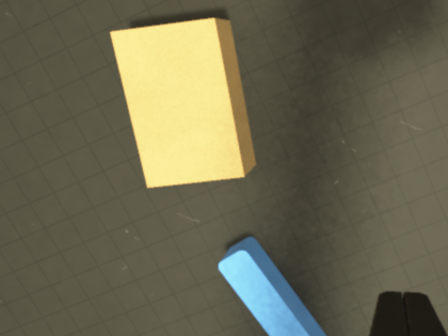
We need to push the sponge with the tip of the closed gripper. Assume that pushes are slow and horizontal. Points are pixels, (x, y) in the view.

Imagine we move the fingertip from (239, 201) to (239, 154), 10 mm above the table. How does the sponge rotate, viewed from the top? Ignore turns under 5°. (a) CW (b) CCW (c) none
b

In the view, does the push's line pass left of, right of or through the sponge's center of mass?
Right of it

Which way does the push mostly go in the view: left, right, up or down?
up
